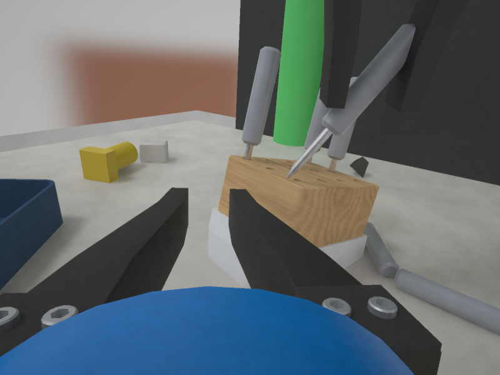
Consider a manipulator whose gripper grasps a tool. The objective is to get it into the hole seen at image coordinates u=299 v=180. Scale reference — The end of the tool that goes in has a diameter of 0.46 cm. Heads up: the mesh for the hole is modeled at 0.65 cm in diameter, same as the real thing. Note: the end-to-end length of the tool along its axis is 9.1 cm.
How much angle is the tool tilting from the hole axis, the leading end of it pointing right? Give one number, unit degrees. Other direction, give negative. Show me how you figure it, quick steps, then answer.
Leading end at [286, 178]
50 mm back along its center line: [353, 102]
If it were straight, that would be at [312, 82]
The difference has a component of 45.0 px right
At about 2.06 px/mm, that's 45.0 / 2.06 = 21.8 mm
Its tail end leans asin(21.8 / 50) = 26° that way, so its leading end points left
Answer: -26
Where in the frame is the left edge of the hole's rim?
[293, 179]
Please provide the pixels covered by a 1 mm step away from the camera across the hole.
0.3
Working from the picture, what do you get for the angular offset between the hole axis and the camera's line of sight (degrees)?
79°
